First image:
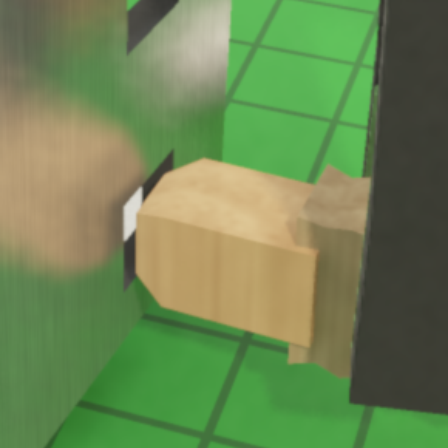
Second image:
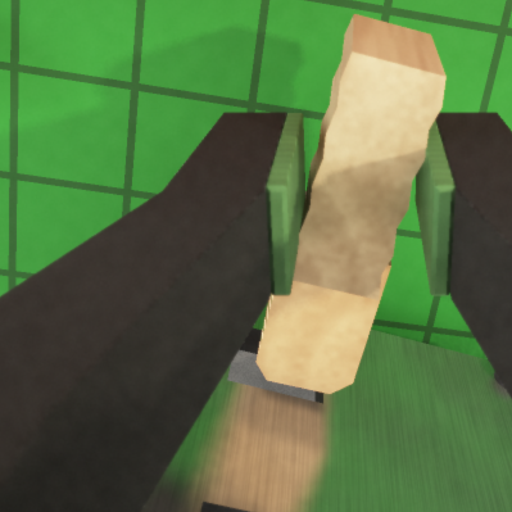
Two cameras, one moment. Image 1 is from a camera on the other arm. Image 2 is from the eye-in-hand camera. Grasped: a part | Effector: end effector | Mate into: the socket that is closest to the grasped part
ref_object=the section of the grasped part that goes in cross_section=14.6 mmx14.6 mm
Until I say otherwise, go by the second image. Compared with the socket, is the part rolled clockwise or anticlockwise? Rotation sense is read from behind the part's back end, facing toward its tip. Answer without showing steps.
clockwise
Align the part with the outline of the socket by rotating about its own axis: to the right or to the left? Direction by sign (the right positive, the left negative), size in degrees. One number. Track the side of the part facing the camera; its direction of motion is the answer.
+1.6
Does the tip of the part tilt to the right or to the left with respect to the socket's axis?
right
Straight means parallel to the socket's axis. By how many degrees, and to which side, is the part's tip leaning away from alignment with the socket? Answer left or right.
2.8 degrees, right
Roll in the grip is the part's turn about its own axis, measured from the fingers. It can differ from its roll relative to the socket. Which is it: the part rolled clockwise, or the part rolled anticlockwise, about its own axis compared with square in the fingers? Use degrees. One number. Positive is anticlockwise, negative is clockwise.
-0.2
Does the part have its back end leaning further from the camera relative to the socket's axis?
no
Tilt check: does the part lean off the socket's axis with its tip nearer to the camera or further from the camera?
further
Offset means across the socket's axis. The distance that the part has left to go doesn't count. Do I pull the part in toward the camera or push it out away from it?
Push it out away from the camera, 2 mm.
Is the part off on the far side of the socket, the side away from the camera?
No
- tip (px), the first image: (150, 223)
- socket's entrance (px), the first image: (148, 219)
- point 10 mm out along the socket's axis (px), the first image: (214, 241)
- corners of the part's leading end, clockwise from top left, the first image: (165, 173), (164, 232), (135, 273), (135, 213)
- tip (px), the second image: (300, 366)
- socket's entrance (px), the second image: (279, 362)
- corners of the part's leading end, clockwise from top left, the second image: (273, 341), (332, 354), (330, 394), (266, 380)
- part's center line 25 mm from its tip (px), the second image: (340, 230)
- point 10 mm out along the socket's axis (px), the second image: (296, 310)
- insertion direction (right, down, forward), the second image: [-0.31, 0.89, 0.35]
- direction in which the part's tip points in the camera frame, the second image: [-0.26, 0.89, 0.38]
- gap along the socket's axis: 2 mm
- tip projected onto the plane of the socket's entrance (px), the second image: (297, 375)
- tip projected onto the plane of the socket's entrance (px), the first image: (138, 219)
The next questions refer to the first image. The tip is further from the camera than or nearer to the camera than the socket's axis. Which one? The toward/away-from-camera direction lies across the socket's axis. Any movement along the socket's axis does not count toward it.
nearer
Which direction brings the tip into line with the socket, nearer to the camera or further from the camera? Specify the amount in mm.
4 mm further
